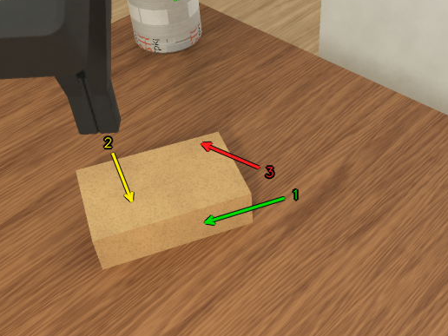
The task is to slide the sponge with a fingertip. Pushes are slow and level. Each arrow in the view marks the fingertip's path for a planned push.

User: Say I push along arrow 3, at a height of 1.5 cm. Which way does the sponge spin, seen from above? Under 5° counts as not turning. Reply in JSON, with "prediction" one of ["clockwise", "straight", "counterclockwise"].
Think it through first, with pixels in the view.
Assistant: The push goes from (258, 167) to (203, 144).
In the view, it goes mostly left.
The center of mass is at (164, 196).
The push's line passes above the center of mass.
Pushing left, above the center of mass, turns it counterclockwise.
Answer: {"prediction": "counterclockwise"}
